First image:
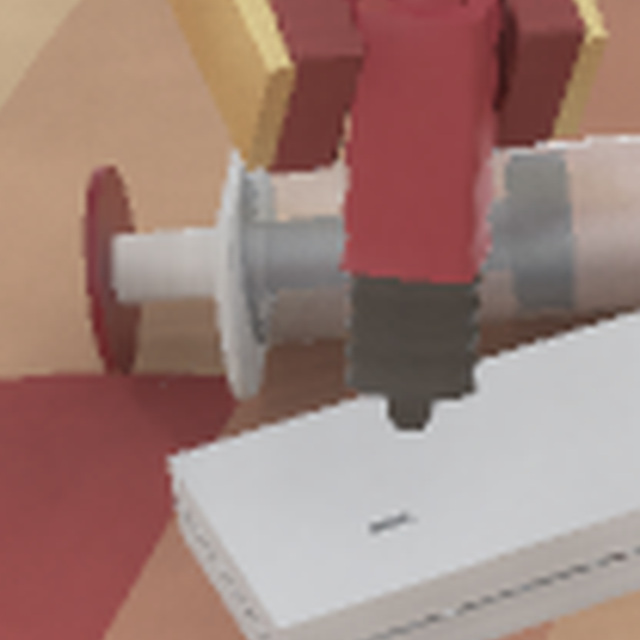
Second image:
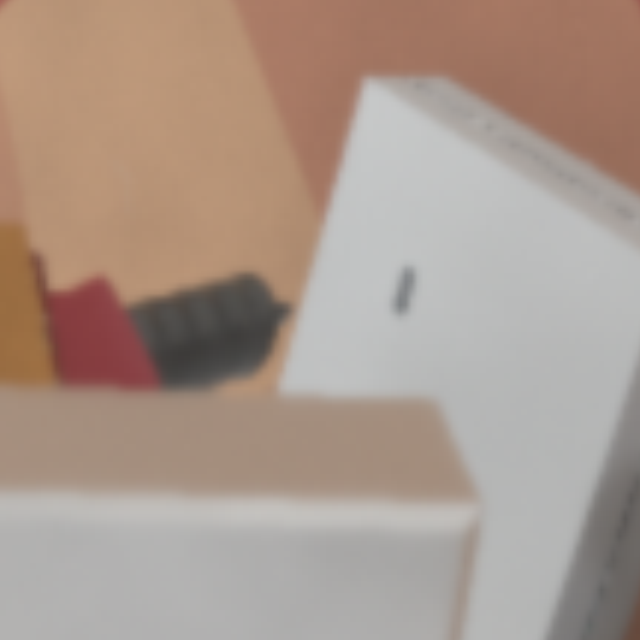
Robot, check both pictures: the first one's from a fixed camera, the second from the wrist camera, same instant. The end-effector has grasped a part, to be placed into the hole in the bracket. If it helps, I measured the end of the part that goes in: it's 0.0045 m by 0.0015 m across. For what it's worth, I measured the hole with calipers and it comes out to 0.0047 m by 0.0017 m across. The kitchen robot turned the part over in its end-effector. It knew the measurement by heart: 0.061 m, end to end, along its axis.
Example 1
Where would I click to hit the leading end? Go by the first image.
[409, 428]
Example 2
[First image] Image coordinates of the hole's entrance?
[391, 522]
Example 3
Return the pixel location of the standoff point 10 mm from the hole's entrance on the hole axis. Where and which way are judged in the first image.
[379, 439]
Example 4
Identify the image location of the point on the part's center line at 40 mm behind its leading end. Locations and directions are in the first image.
[424, 58]
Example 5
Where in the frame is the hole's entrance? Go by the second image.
[404, 291]
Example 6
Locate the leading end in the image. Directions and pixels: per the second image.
[285, 314]
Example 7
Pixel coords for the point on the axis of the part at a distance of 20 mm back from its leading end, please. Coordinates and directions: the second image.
[94, 367]
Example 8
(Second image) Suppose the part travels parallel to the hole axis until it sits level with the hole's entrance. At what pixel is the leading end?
[383, 308]
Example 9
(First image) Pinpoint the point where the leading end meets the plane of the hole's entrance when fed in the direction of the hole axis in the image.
[422, 522]
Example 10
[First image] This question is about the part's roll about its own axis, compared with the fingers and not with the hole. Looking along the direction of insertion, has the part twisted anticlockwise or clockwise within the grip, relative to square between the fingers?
clockwise
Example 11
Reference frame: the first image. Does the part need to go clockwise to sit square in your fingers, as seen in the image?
No
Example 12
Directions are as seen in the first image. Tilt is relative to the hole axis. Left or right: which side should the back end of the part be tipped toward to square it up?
Left
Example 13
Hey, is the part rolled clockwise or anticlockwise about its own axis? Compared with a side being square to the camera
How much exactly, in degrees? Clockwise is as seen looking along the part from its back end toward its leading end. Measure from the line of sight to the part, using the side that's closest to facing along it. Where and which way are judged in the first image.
Hard to tell from this view: probably between 40.0 deg clockwise and 21.0 deg anticlockwise. I'd look again from closer, or from another side.
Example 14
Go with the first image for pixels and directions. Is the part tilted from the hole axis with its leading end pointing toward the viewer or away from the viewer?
Toward
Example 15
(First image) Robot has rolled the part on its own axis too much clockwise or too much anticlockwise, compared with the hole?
clockwise
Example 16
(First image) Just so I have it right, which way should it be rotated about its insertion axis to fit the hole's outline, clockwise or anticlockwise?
Anticlockwise
